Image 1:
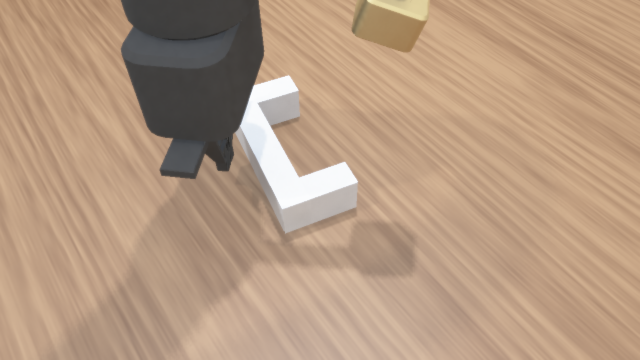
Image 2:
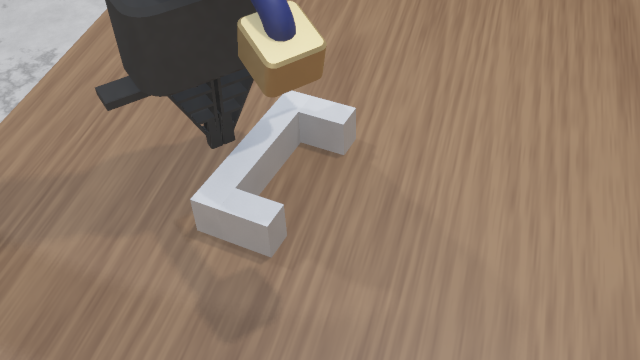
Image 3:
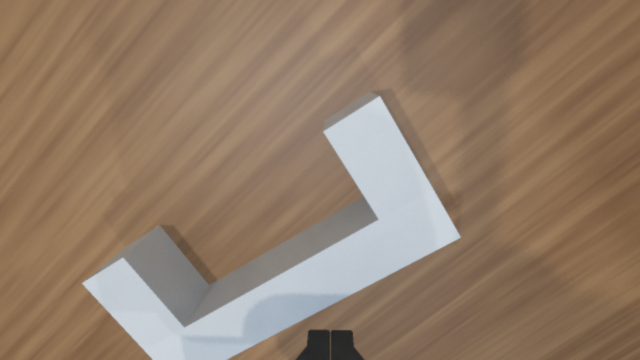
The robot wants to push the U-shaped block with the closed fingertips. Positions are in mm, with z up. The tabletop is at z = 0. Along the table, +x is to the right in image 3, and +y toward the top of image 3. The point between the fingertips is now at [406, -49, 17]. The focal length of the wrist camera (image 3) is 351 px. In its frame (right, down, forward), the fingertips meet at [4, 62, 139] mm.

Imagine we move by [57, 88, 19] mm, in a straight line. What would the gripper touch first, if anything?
The U-shaped block
